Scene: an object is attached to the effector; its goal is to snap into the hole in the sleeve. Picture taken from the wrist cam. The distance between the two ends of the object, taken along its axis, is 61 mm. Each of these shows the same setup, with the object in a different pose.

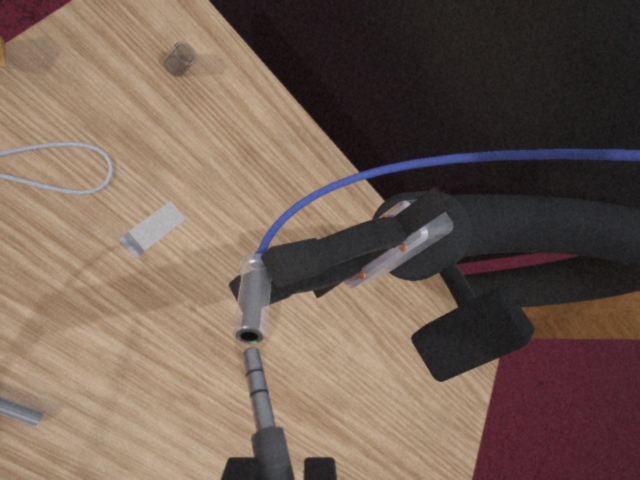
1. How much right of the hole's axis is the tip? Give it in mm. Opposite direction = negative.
1.0

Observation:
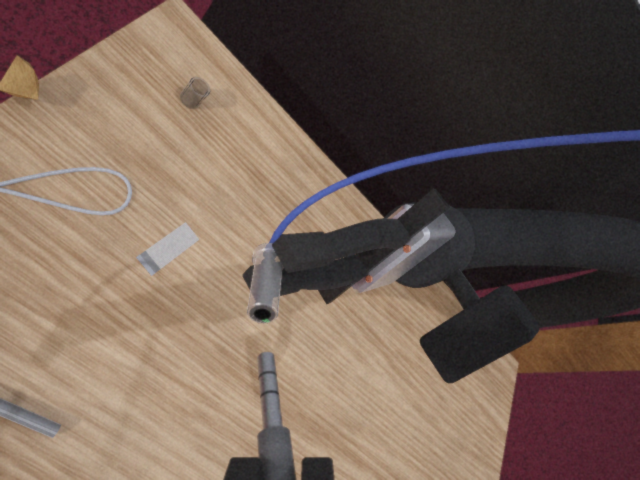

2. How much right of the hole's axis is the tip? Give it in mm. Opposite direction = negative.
3.0

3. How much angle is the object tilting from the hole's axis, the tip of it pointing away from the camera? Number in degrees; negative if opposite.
2.2

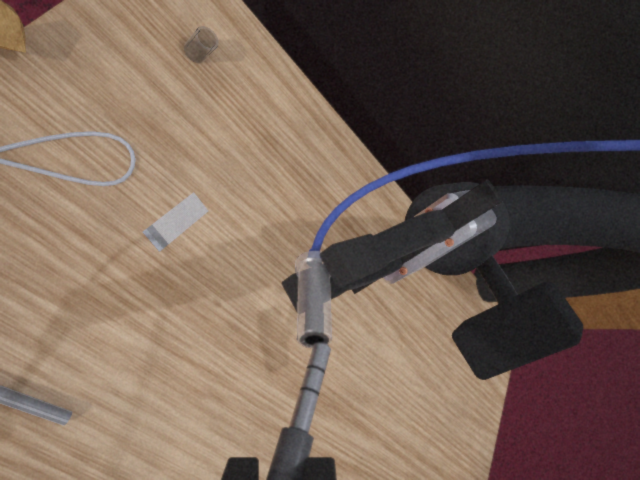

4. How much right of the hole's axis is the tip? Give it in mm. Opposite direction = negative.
3.0

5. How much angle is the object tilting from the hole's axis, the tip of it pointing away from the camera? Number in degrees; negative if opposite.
-4.7

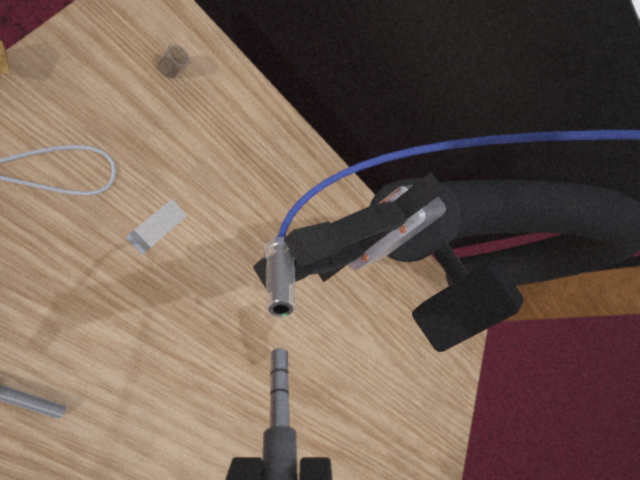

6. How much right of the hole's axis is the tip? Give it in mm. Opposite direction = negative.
-0.8

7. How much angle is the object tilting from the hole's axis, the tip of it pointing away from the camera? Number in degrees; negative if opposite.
4.5

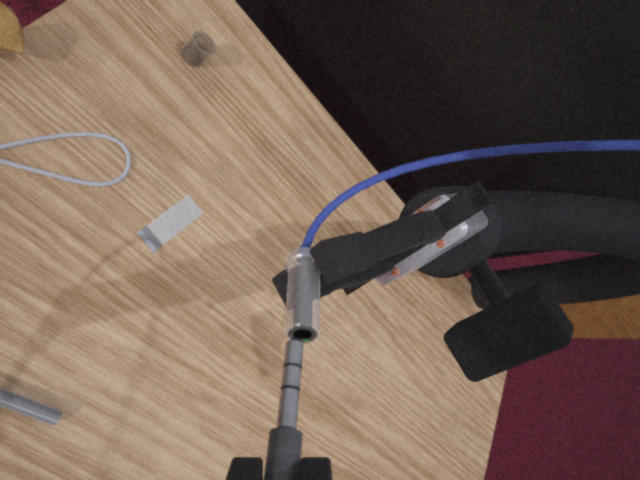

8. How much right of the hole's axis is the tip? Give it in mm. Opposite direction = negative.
-2.7

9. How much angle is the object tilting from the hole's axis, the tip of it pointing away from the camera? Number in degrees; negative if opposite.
-5.4

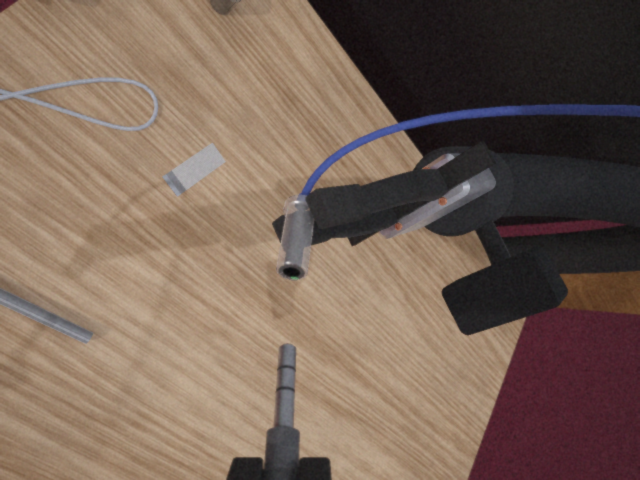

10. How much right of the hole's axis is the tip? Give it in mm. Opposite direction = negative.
2.7

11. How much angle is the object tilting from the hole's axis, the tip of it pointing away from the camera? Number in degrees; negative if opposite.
6.4

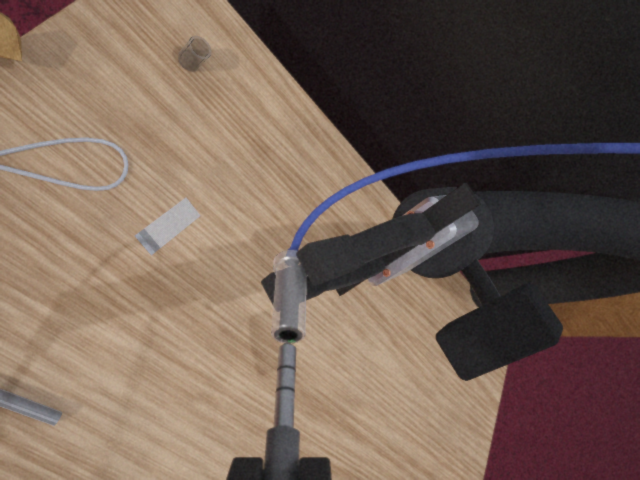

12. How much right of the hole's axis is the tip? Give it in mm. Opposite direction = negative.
0.0

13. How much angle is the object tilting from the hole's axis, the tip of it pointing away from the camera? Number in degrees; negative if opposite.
0.0

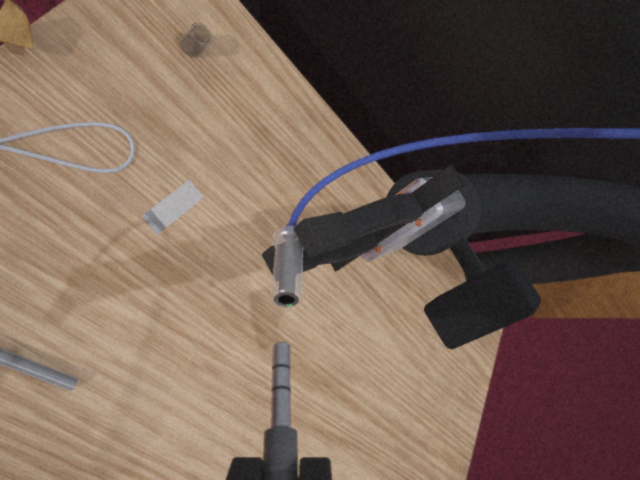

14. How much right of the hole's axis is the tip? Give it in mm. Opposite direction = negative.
-0.9

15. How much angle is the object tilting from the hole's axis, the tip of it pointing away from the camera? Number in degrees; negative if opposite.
0.0
